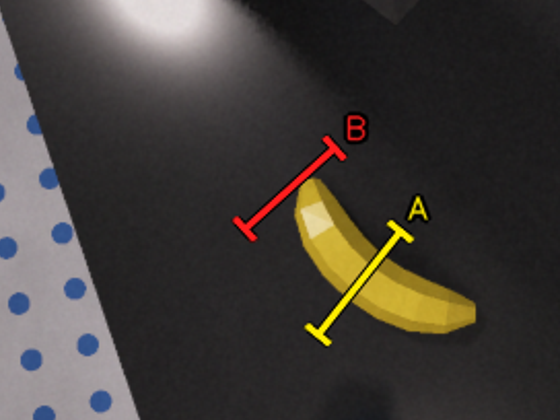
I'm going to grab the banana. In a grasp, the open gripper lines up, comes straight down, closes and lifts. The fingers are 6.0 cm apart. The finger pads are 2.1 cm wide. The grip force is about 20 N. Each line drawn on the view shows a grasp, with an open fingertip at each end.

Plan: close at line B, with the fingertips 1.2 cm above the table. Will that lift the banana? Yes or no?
No
